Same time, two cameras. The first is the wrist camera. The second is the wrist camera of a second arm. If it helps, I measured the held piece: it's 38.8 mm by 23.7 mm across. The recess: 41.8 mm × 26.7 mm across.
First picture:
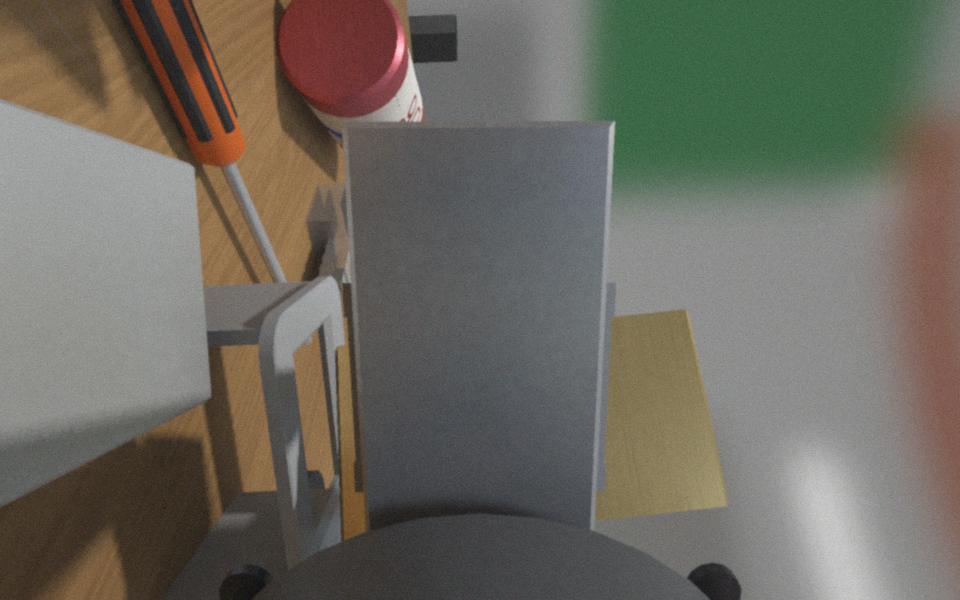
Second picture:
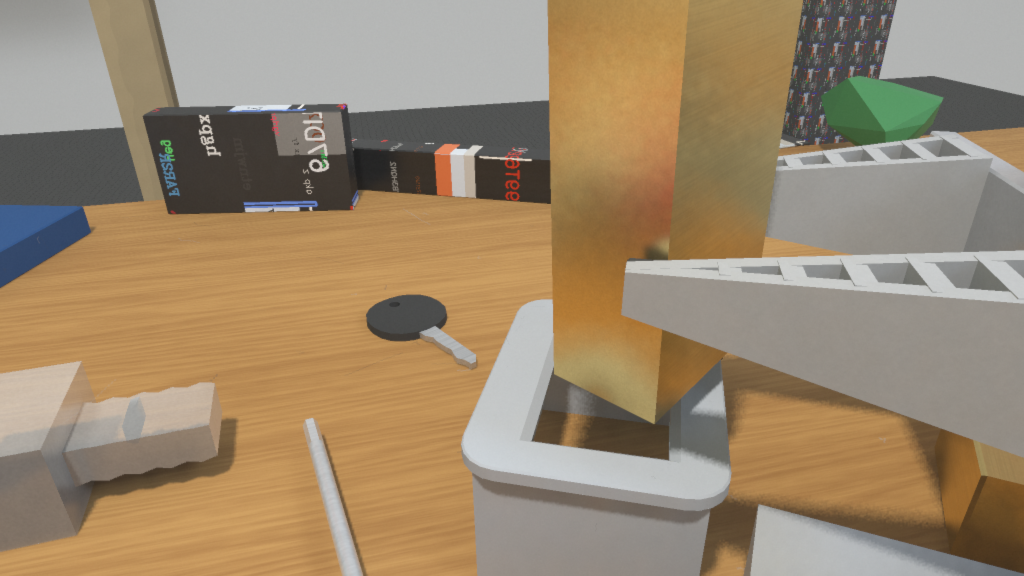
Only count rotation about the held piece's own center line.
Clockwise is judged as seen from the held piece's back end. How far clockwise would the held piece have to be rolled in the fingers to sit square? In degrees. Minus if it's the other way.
-30

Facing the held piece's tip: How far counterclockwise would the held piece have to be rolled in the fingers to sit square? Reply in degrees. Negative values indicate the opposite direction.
-30
